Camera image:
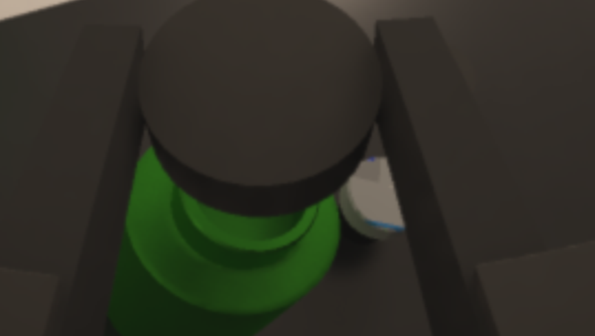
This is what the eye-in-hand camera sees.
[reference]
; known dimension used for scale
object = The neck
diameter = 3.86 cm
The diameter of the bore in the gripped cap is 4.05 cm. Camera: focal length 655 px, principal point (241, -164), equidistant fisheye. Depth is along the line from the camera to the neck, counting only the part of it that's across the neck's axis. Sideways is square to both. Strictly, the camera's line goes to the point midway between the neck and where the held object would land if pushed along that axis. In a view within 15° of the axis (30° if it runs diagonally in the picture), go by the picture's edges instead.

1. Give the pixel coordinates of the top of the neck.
(251, 187)

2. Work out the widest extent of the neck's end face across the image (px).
138 px

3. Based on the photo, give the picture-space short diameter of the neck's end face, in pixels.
116 px

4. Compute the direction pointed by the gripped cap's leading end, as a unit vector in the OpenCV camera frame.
[0.02, 0.81, 0.58]

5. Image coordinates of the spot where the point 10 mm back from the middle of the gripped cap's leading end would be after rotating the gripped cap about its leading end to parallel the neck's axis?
(274, 89)

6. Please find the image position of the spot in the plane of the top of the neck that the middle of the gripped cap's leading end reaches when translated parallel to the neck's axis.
(210, 206)

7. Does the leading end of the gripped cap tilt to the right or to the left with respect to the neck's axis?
Right

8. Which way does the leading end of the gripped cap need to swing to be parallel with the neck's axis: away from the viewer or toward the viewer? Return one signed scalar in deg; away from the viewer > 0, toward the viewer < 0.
-9

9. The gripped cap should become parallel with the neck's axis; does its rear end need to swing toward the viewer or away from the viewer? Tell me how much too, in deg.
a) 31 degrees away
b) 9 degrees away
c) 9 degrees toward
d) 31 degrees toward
b

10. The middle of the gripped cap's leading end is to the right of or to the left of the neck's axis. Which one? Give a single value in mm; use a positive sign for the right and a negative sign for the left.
-6.6

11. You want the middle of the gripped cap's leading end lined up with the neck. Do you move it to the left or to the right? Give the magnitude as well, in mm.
Right, 6.6 mm

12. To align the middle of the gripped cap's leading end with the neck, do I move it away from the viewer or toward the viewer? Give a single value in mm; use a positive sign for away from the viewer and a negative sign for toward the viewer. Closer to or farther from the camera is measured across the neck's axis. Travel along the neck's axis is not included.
11.3

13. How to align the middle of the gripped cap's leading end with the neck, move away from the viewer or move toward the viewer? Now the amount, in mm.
Away, 11.3 mm

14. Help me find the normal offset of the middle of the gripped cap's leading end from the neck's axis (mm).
13.1 mm
